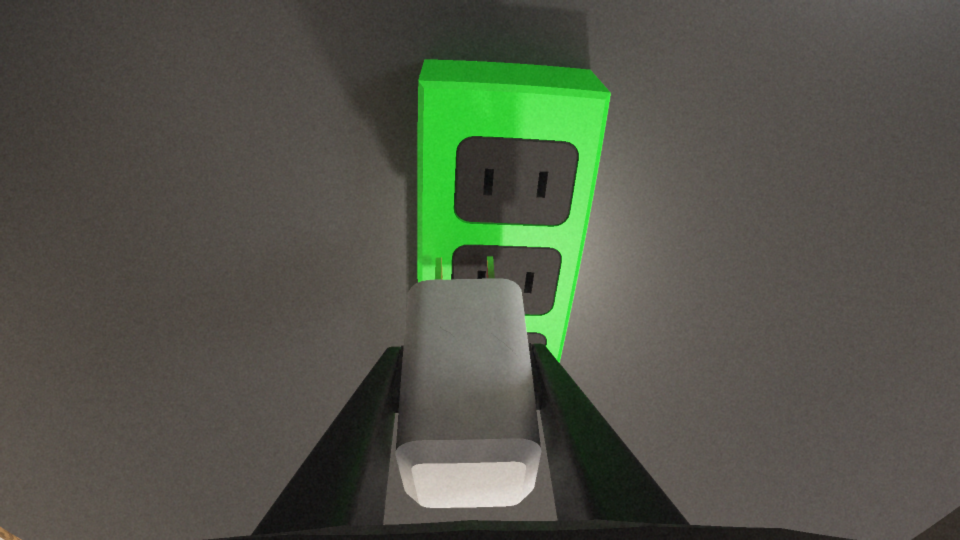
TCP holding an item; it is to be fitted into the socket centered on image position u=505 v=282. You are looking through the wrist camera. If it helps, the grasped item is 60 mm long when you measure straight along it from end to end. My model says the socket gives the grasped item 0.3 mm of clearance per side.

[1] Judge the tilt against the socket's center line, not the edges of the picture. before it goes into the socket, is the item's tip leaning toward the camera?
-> yes
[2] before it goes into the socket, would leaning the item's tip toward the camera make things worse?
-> yes
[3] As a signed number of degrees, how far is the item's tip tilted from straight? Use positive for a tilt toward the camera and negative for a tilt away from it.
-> +6°
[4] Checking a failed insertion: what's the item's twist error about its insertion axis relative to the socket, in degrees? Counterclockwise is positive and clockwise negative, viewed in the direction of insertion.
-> 3°
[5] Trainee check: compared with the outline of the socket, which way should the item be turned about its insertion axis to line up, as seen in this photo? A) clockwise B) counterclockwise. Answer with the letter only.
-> A
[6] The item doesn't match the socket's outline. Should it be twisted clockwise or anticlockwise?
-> clockwise
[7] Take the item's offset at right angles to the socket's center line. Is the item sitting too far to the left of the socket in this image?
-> Yes
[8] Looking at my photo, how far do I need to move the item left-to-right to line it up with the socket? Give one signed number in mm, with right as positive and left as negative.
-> +10 mm
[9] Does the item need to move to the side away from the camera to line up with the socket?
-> Yes
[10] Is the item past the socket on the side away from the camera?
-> No
